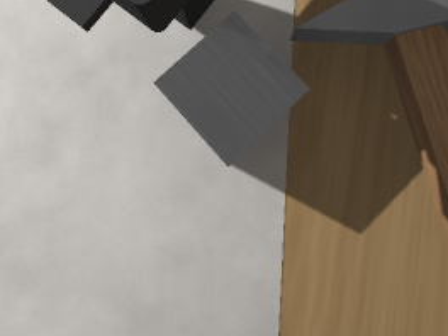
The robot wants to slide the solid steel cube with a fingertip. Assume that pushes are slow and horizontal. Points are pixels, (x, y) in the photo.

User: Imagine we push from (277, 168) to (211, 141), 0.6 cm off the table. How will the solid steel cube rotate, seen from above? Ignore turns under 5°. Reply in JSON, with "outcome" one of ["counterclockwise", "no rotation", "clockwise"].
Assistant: {"outcome": "clockwise"}
